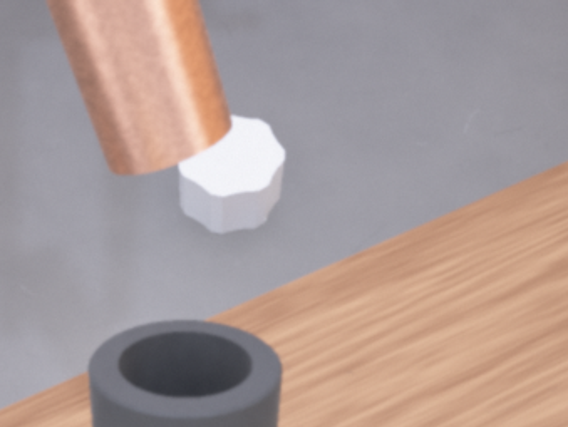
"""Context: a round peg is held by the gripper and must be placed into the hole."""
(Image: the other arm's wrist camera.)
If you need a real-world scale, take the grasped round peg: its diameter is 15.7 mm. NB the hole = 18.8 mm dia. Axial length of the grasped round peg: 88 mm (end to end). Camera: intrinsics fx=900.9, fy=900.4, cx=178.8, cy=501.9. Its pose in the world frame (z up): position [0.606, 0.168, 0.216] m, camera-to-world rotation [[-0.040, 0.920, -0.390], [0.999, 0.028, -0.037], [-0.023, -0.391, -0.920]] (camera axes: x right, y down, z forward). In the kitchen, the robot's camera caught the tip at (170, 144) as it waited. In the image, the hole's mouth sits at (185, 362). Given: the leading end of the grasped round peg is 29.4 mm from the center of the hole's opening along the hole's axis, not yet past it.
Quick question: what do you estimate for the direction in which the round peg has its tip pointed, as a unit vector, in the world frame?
[0.44, 0.31, -0.84]
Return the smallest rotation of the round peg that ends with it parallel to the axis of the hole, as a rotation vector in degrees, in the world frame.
[-16, -2, -9]
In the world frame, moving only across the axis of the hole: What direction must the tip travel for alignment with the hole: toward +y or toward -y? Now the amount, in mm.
+y, 2.0 mm
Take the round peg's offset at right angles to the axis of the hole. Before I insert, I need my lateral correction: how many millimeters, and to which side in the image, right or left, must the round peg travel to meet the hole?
2.0 mm, right
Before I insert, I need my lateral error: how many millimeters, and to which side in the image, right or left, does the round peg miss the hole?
2.0 mm, left
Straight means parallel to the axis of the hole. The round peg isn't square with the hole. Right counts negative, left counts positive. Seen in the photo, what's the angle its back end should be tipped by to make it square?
-18°
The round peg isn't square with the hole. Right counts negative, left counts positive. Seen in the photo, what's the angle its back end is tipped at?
18°
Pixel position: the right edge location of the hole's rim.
(252, 362)
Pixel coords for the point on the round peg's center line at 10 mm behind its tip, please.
(141, 58)
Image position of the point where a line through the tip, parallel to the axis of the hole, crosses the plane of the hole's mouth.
(170, 362)
